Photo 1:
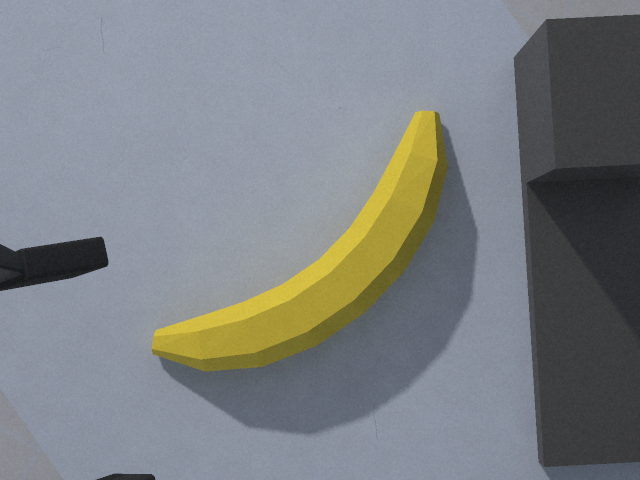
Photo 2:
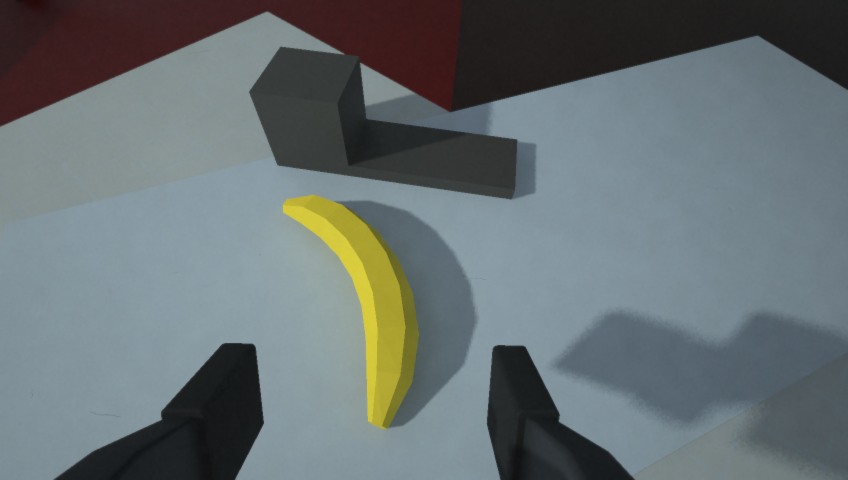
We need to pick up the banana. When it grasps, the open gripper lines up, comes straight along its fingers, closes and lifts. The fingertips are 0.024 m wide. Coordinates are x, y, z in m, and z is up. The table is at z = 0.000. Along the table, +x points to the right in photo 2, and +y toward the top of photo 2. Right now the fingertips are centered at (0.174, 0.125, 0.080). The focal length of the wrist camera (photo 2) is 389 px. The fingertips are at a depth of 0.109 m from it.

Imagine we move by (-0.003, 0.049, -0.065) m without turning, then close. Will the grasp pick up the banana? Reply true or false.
true
